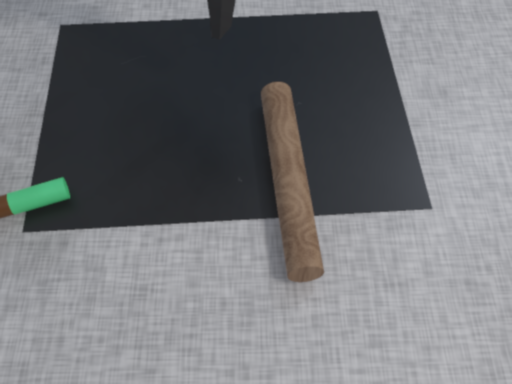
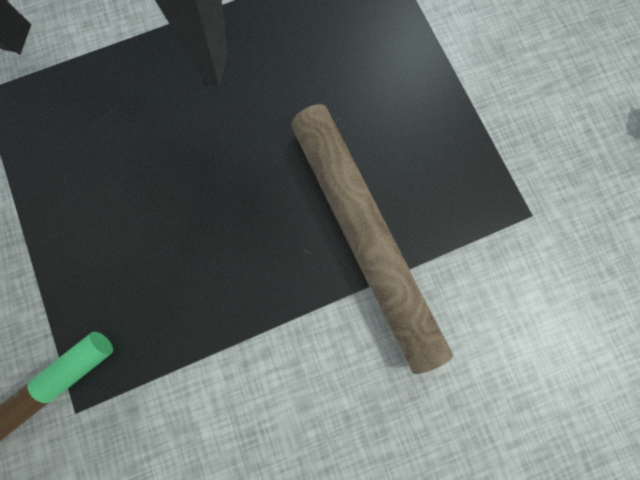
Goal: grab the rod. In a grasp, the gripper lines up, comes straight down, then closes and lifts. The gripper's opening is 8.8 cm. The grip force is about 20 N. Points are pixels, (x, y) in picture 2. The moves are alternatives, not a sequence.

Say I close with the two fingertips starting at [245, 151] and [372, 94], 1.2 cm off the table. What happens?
It's held firmly, and lifts cleanly.

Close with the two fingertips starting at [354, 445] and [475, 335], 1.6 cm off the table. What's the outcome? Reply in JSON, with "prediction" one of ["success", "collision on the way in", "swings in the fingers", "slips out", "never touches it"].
{"prediction": "slips out"}

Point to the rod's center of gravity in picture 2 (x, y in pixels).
[367, 233]

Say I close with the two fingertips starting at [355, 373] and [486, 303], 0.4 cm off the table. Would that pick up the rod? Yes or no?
Yes

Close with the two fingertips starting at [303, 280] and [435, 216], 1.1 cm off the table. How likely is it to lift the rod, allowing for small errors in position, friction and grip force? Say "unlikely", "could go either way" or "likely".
likely

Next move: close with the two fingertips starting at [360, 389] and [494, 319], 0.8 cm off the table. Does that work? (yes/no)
yes

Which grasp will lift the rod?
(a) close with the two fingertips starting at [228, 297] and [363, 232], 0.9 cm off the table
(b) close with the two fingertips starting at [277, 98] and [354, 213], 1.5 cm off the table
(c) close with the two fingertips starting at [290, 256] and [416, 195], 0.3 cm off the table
(c)

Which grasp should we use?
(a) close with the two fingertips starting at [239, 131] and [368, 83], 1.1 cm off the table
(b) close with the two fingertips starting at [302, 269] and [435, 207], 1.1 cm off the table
(b)
